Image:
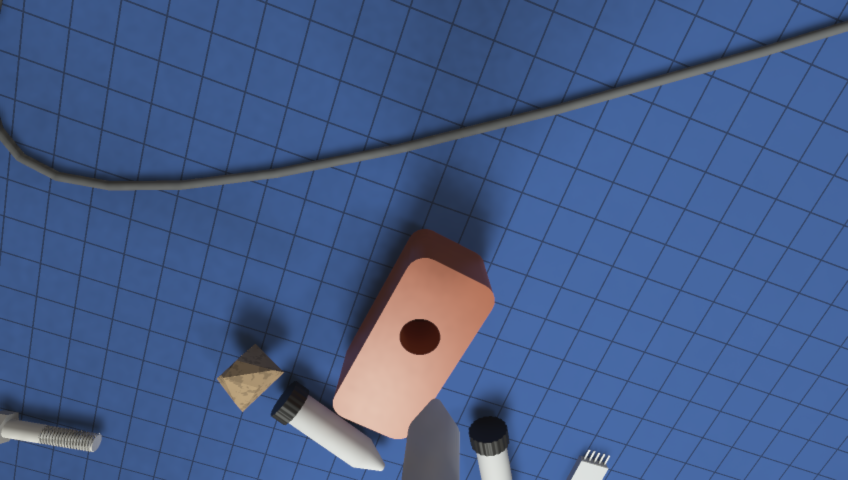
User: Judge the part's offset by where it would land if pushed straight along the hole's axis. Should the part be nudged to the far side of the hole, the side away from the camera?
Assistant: No

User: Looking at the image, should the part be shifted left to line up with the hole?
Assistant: Yes

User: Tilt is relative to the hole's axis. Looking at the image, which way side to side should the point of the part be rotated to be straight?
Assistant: Left
